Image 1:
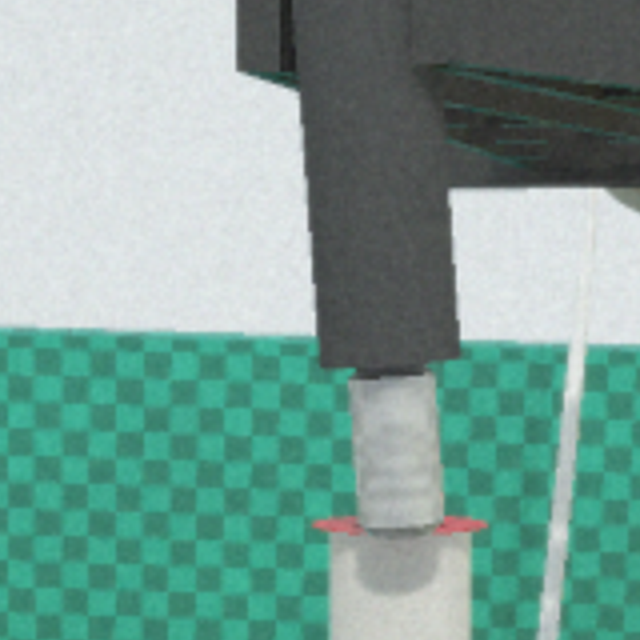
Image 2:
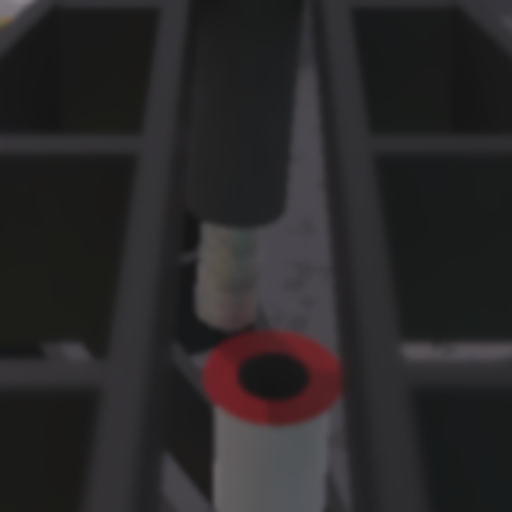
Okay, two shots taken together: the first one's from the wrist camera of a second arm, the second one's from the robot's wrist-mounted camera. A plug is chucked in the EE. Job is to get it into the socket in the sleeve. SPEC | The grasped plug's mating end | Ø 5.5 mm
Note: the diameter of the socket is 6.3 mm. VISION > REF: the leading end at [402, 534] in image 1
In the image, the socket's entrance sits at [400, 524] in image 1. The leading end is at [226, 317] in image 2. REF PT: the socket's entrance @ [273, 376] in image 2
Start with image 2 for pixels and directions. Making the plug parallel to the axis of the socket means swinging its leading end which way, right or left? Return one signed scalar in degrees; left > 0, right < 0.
-2.9
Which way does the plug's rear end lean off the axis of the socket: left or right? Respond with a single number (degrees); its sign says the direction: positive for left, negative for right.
-2.9
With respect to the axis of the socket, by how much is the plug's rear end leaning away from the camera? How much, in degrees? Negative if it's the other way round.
3.4
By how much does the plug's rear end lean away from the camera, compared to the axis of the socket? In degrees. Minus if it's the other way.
3.4
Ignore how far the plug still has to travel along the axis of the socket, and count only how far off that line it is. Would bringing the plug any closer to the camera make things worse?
No
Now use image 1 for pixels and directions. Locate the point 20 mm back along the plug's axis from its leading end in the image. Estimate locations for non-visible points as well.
[380, 220]
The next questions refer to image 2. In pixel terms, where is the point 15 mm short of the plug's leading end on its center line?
[238, 159]
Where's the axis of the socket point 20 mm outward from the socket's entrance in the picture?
[280, 160]
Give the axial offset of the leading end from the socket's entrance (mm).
0.3 mm
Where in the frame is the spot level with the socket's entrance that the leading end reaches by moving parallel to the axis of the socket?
[226, 320]
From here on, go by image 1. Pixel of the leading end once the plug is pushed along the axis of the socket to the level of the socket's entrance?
[402, 538]
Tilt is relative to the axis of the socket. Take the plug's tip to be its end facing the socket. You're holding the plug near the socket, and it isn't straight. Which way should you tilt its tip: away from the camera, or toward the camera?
toward
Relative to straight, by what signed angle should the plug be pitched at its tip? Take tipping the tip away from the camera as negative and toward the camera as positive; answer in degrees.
+1.5°
